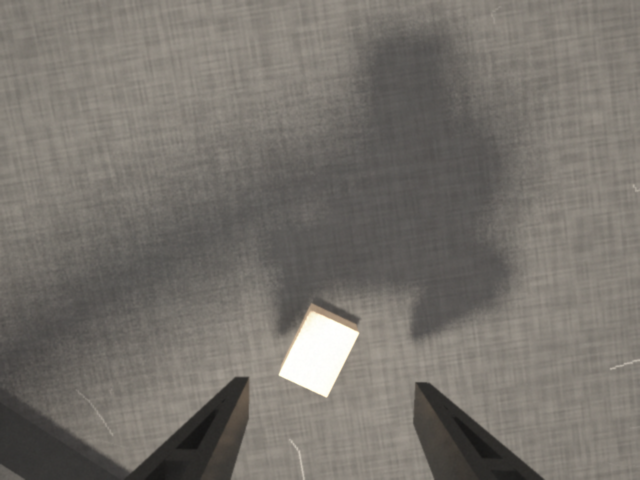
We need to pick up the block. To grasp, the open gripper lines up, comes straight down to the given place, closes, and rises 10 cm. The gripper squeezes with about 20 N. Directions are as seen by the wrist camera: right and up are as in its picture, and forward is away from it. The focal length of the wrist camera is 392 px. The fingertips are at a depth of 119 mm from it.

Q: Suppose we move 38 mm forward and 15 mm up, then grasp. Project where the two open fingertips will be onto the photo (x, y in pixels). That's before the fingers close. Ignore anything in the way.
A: (267, 321) and (391, 325)

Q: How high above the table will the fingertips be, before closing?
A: 5 mm

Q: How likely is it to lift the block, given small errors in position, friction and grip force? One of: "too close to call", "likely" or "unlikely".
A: likely
